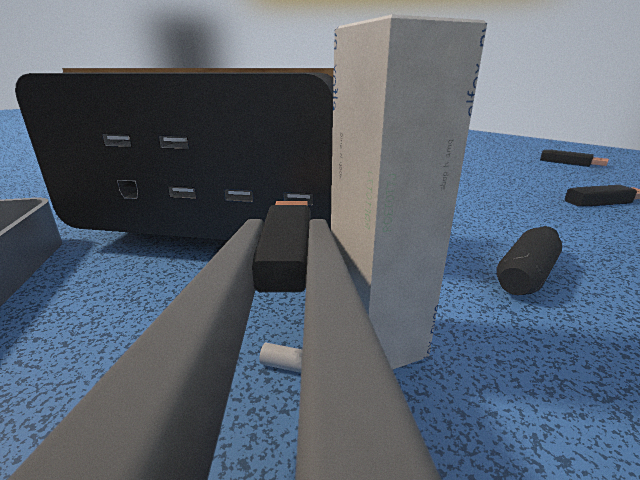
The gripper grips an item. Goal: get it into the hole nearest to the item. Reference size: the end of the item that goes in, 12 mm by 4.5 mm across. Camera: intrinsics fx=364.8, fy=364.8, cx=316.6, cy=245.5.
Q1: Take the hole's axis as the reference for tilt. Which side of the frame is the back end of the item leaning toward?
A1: Right
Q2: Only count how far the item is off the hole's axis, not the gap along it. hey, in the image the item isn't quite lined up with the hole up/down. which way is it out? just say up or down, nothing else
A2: up
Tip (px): (292, 206)
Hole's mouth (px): (298, 198)
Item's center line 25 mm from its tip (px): (287, 232)
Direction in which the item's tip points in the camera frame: [0.00, -0.44, 0.90]
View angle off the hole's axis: 23°
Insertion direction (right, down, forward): [0.17, -0.43, 0.89]
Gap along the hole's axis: 10.9 mm
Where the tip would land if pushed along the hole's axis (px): (298, 197)
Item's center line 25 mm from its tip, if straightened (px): (274, 232)
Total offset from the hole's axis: 0.7 mm
